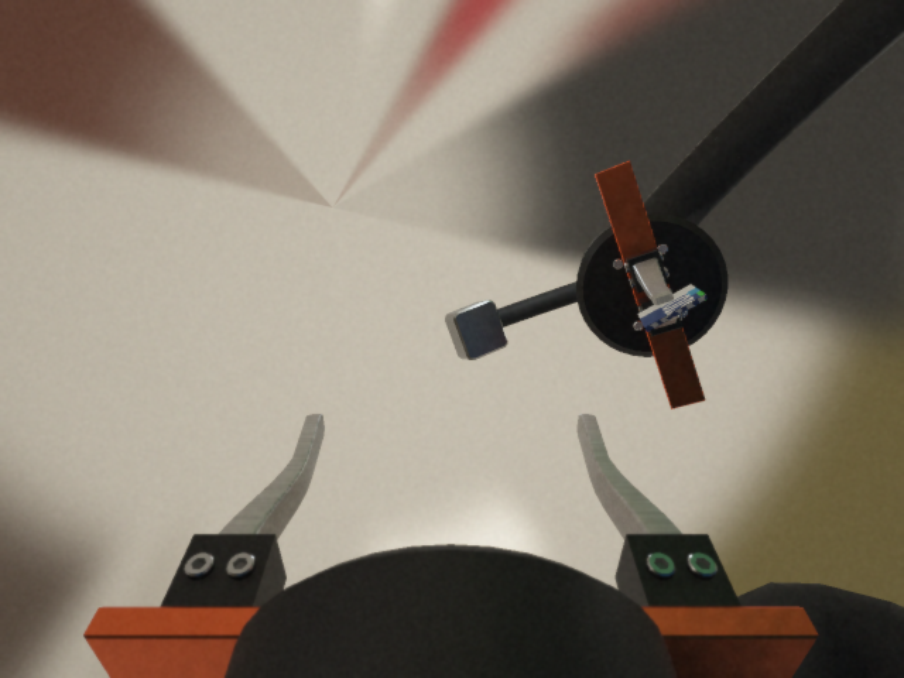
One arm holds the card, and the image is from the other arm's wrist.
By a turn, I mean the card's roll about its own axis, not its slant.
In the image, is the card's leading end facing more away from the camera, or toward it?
Toward

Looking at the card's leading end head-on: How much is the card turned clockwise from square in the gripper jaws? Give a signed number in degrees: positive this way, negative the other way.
-13

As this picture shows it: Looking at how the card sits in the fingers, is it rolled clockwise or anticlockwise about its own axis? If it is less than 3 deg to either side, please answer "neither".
Anticlockwise

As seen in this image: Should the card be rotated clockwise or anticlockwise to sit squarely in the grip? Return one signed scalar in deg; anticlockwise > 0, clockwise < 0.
-13

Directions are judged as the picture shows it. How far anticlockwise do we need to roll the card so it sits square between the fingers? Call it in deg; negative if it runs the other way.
-13
